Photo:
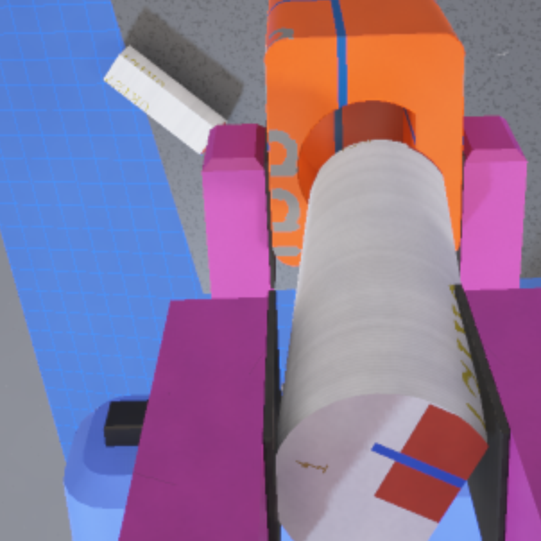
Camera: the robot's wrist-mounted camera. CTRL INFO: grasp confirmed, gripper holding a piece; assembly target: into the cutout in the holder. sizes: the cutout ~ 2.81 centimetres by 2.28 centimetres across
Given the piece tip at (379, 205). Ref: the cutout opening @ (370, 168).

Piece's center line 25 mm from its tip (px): (381, 277)
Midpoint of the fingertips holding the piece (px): (365, 354)
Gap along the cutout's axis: 21.4 mm
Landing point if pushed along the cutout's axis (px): (370, 158)
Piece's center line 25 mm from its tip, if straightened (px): (394, 277)

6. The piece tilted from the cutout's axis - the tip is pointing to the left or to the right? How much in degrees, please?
5° right

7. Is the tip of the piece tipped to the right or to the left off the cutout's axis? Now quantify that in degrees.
5° right

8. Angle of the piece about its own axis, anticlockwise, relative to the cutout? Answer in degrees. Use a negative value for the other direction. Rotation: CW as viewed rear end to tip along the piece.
-26

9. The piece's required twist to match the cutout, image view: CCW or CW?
CCW

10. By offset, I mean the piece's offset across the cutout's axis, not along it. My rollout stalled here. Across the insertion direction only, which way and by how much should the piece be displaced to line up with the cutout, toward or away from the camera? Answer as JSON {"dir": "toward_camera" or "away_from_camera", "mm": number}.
{"dir": "away_from_camera", "mm": 2.2}

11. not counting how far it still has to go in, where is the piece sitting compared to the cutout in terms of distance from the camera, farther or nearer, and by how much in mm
nearer, 2.2 mm
